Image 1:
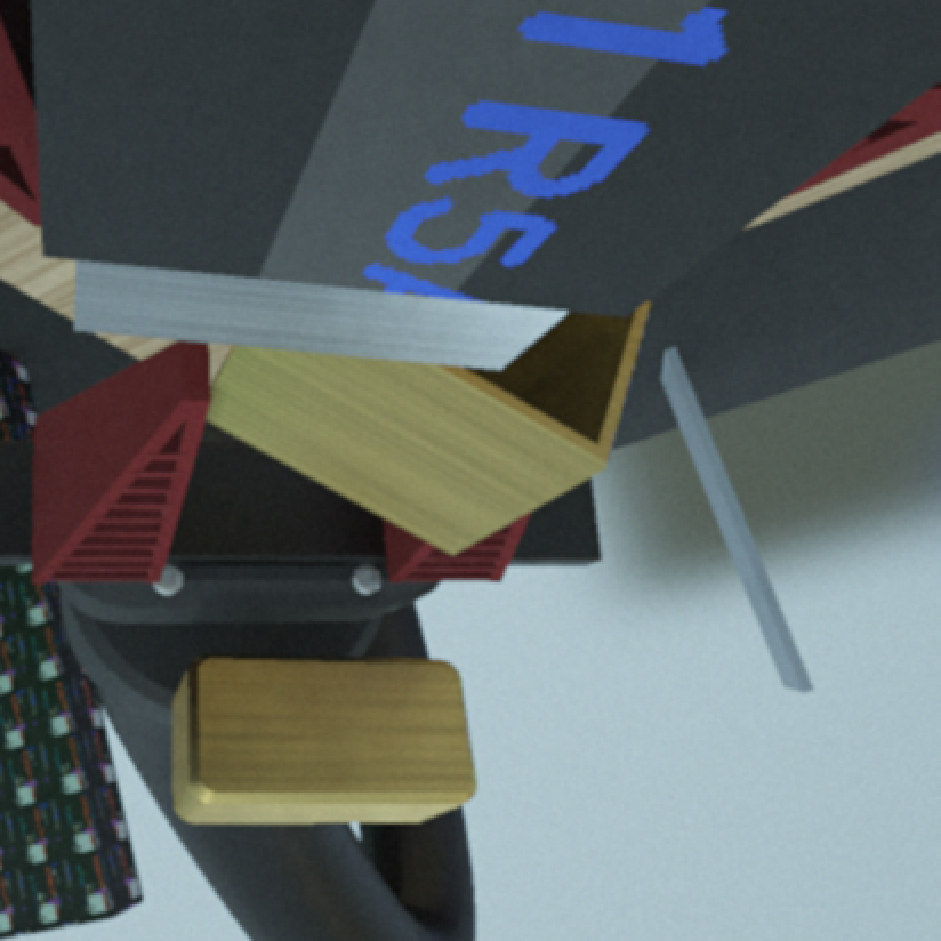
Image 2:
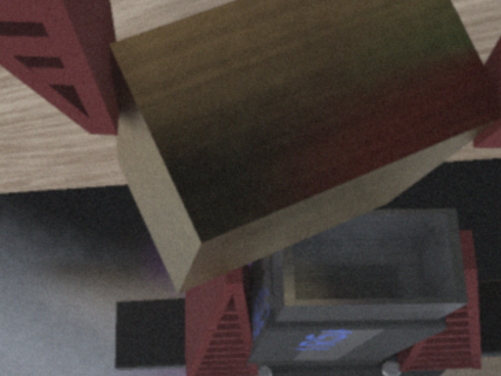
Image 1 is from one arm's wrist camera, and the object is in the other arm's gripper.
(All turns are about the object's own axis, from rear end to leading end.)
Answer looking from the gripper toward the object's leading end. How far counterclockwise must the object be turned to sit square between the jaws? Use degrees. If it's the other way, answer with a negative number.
-27
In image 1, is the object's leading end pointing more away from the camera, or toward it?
toward
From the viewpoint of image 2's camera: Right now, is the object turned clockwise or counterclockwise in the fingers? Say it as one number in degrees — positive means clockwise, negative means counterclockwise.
-27
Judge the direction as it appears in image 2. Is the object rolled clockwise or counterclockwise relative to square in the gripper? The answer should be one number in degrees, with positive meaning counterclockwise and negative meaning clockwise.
+27
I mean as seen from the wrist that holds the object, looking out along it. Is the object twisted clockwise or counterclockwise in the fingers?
counterclockwise
